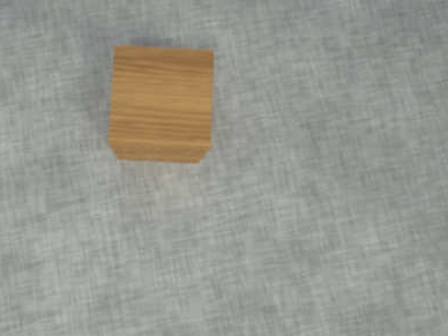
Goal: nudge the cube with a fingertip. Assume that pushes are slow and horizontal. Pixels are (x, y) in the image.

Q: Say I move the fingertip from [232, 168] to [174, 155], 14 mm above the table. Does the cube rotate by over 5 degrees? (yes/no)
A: yes
